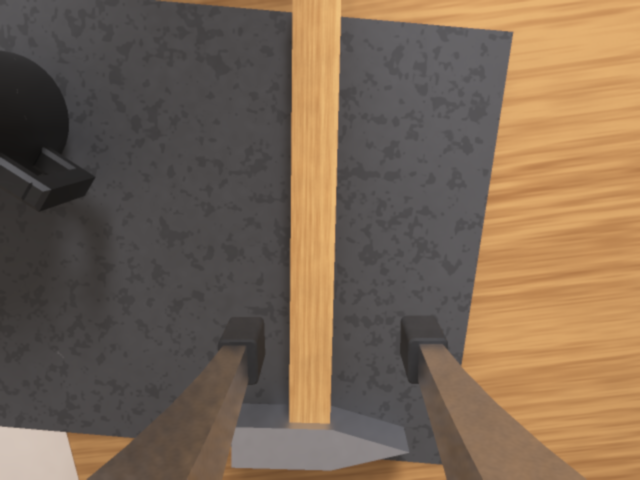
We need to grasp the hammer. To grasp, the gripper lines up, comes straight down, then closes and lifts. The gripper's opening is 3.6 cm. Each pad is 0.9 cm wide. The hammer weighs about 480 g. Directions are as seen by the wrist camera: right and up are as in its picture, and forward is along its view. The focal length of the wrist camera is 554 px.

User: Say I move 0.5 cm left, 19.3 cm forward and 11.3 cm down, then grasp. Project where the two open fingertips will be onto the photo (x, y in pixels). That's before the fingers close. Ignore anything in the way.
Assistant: [287, 464] and [345, 464]

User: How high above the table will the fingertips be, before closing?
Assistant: 0.4 cm

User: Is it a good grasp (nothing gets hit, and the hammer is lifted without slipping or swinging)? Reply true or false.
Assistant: false

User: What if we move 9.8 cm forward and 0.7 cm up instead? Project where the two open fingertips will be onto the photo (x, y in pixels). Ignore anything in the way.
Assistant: [286, 282] and [368, 281]

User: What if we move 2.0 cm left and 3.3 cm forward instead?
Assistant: [215, 319] and [325, 318]

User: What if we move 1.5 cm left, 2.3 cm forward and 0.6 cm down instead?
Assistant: [223, 343] and [340, 342]
